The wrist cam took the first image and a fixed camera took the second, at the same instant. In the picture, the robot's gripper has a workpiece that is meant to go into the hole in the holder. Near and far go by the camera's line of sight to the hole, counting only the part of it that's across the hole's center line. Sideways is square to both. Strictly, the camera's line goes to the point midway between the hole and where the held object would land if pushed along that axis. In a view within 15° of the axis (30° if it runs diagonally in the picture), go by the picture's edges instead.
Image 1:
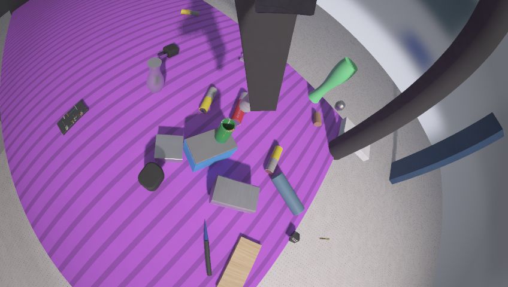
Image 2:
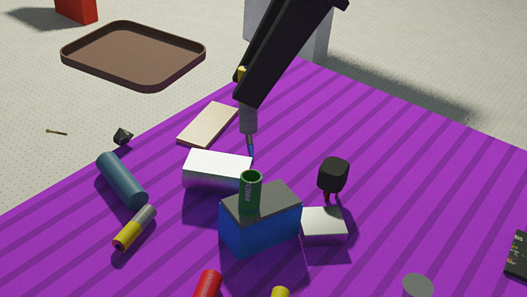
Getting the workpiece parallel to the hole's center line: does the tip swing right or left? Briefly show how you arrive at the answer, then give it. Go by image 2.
Tip at (248, 131)
50 mm back along its center line: (247, 68)
If it were straight, that would be at (252, 73)
The difference has a component of 5.6 px left
At about 1.4 px/mm, that's 5.6 / 1.4 = 4.0 mm
Its back end leans asin(4.0 / 50) = 5° that way, so its tip points right
Answer: left
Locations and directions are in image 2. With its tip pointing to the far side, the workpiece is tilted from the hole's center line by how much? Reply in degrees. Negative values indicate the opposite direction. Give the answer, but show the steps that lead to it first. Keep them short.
If it were straight, the workpiece would be seen about 54° from end-on
It's seen about 66° from end-on
Its back end leans 66 - 54 = 12° to the far side, so its tip points to the near side
Answer: -12
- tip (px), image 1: (245, 105)
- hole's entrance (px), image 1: (228, 124)
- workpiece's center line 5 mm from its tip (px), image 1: (247, 104)
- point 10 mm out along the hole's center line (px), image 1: (230, 120)
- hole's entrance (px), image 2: (251, 175)
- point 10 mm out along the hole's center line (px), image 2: (252, 166)
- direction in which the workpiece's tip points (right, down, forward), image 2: [0.00, 0.90, 0.44]
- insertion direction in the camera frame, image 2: [-0.08, 0.79, 0.61]
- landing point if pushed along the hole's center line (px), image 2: (245, 174)
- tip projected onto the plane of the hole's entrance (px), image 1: (232, 125)
